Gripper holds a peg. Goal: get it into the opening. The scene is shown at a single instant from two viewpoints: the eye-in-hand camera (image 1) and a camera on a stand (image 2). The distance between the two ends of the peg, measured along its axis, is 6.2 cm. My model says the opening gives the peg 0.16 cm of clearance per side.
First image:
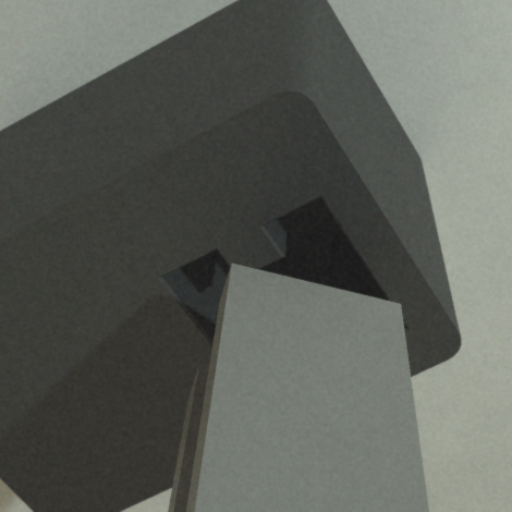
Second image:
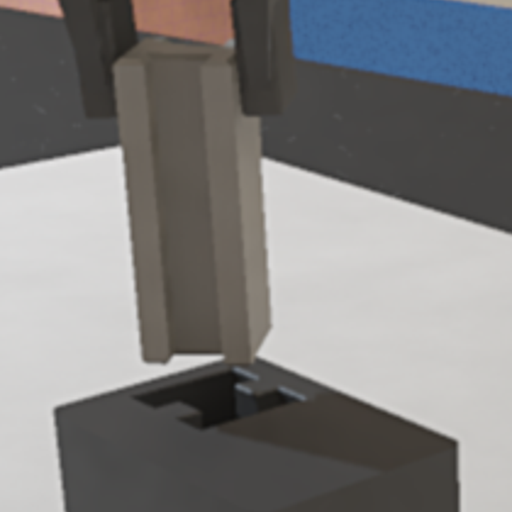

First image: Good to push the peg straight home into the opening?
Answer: No. Twist the peg 43° clockwise, as seen from its back end. Then slide it straight in.

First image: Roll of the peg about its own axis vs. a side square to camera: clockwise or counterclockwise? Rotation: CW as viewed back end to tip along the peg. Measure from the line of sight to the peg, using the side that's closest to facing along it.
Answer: clockwise

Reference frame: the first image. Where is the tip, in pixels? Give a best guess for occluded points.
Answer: (293, 346)

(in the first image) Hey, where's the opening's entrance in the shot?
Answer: (287, 304)

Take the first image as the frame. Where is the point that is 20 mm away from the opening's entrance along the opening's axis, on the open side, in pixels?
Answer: (282, 402)

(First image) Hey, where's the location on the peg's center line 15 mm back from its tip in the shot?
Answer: (290, 429)

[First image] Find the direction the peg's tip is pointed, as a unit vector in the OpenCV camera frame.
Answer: [-0.06, -0.41, 0.91]

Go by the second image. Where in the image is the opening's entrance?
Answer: (218, 397)

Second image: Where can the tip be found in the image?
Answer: (208, 348)

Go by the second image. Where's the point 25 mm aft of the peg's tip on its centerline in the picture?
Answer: (199, 233)

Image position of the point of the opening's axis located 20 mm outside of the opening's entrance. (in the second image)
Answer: (211, 307)

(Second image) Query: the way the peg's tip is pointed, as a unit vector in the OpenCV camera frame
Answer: [-0.01, 0.91, 0.41]

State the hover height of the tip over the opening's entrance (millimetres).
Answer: 10.6

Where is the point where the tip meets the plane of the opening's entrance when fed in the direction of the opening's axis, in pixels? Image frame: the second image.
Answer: (212, 396)

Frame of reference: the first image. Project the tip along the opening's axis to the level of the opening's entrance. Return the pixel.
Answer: (294, 298)
